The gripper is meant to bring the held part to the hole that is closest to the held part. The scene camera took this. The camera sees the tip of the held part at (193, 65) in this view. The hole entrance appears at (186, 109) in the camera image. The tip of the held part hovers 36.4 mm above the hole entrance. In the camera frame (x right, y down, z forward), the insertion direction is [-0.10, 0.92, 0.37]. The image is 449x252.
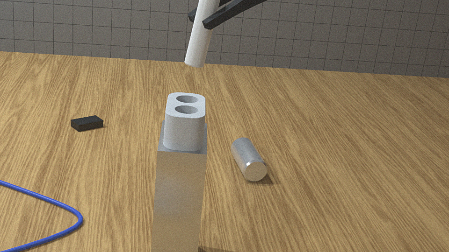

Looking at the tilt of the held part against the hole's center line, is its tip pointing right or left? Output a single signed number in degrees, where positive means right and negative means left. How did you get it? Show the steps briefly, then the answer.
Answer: Tip at (193, 65)
50 mm back along its center line: (208, 3)
If it were straight, that would be at (198, 2)
The difference has a component of 10.0 px right
At about 1.3 px/mm, that's 10.0 / 1.3 = 7.7 mm
Its tail end leans asin(7.7 / 50) = 9° that way, so its tip points left
Answer: -9
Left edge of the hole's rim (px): (174, 108)
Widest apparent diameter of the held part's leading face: 18 px
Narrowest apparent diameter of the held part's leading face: 3 px
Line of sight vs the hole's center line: 69°
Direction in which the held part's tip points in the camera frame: [-0.25, 0.94, 0.25]
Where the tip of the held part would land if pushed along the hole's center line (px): (190, 108)
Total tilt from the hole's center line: 11°
